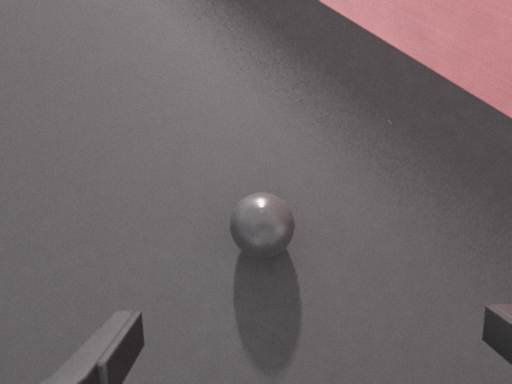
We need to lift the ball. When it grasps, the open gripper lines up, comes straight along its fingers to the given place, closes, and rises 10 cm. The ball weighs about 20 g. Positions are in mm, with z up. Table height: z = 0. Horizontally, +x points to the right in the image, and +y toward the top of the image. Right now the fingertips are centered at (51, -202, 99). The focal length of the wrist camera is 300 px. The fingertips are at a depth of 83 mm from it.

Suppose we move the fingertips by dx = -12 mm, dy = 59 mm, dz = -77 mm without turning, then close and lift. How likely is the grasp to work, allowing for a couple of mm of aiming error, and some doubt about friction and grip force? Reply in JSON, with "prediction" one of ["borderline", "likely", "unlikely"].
{"prediction": "borderline"}
